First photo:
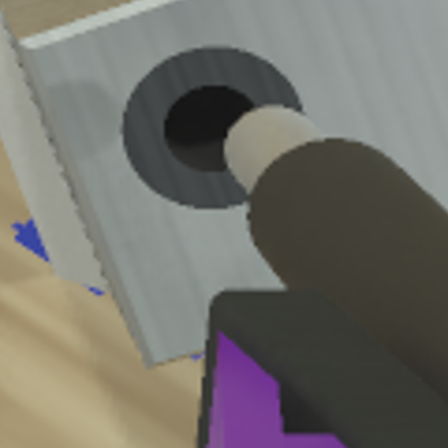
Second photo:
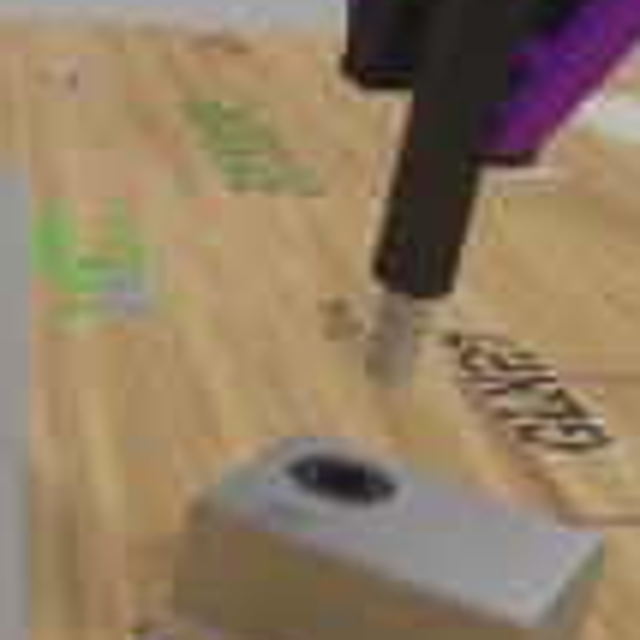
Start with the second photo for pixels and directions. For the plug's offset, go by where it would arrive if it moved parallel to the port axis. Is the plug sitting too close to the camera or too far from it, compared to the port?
Too far
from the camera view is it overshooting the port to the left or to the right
to the right
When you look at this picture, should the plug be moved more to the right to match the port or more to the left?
left
